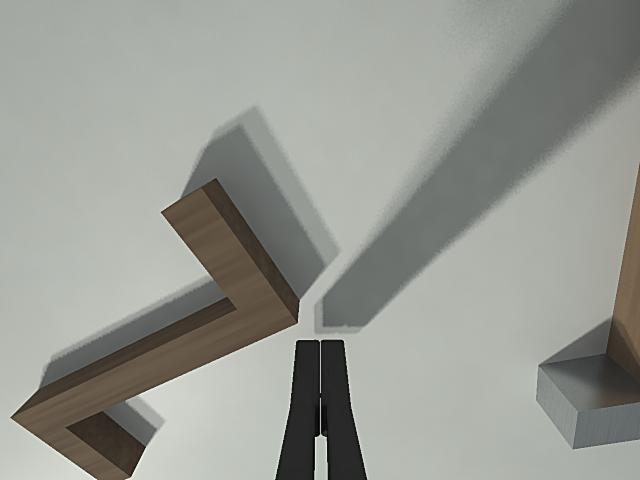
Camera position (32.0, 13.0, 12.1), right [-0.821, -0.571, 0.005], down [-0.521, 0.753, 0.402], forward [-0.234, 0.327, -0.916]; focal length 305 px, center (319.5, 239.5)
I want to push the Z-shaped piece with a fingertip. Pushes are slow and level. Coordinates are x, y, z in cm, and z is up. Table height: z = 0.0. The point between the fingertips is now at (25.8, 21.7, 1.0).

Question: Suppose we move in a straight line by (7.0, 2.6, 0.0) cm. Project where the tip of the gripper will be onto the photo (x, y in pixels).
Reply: (157, 322)

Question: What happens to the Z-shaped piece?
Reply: It slides, and turns counterclockwise by about 25° (seen from above).
